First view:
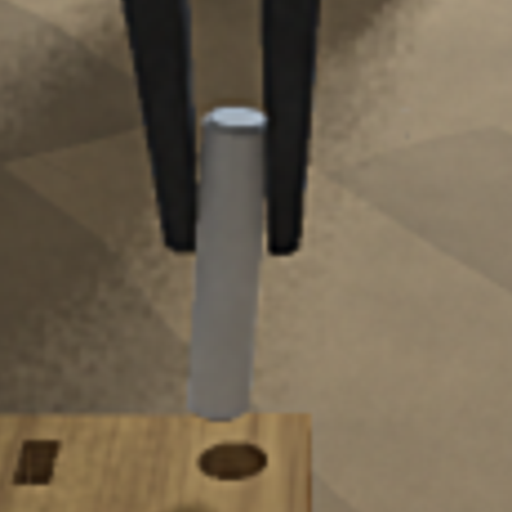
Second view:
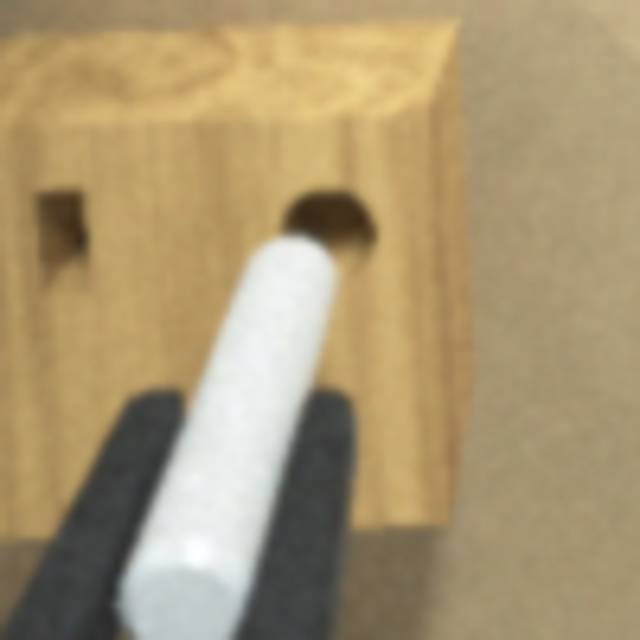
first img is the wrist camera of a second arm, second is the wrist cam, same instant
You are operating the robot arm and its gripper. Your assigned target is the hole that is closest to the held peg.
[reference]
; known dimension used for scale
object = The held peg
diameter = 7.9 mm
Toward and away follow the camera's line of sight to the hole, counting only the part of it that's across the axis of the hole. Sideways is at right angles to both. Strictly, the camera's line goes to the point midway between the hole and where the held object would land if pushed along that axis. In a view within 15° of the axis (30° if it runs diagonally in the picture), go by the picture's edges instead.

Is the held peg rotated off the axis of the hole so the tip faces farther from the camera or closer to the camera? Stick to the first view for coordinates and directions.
closer
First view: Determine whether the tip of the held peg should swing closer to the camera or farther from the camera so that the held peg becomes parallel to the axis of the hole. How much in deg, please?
farther, 2 deg
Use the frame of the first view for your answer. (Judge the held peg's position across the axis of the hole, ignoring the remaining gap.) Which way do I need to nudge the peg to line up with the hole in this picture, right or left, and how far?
Right, 2 mm
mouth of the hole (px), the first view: (232, 460)
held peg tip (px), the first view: (218, 410)
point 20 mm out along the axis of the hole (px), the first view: (229, 320)
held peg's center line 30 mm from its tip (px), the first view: (233, 186)
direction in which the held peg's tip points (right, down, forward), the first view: [-0.13, 0.92, 0.38]
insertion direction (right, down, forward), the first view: [-0.07, 0.90, 0.42]
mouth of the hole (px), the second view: (328, 234)
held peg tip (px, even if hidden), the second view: (291, 278)
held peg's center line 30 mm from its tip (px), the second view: (215, 513)
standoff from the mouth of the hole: 7 mm
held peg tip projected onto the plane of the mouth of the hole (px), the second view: (310, 233)
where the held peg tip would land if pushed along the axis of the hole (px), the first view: (219, 460)
